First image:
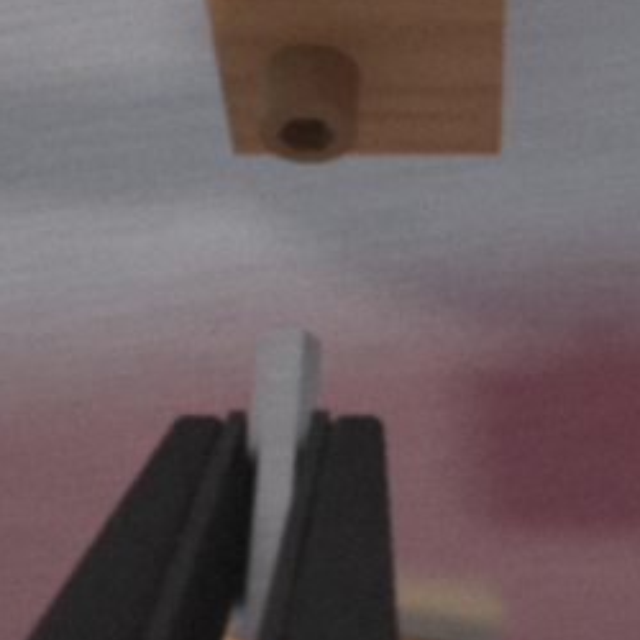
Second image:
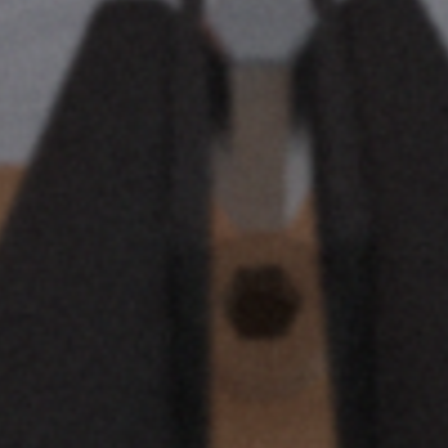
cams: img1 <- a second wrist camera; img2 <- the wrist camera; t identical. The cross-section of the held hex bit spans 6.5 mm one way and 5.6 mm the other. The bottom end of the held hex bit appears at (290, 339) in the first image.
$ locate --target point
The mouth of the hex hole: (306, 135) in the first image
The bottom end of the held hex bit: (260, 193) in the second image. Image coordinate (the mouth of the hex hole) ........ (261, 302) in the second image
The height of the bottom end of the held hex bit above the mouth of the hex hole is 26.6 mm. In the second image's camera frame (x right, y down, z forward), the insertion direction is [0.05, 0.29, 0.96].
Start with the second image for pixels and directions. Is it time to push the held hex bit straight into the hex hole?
Yes. It's lined up and straight, so guide it straight in.
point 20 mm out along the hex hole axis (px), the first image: (294, 284)
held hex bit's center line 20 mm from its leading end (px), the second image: (259, 87)
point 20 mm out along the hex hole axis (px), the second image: (260, 222)
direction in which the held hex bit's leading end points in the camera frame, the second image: [0.05, 0.29, 0.96]
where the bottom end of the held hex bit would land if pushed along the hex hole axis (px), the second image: (261, 302)
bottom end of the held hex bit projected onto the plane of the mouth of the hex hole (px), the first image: (306, 135)
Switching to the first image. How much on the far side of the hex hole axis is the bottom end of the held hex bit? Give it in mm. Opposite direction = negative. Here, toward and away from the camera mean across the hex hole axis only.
0.0
